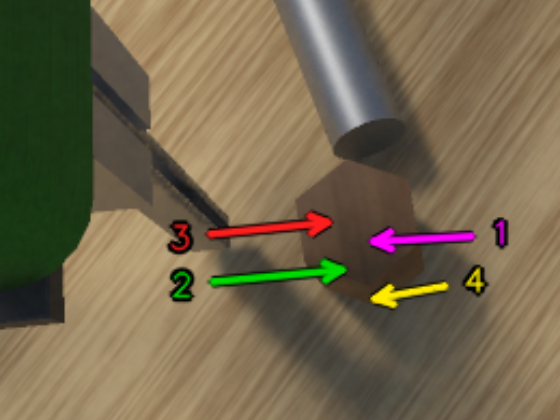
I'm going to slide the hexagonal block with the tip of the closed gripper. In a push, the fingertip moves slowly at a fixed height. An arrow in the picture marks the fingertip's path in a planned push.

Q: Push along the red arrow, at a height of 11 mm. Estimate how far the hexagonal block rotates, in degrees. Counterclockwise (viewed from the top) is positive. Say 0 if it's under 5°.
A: -12
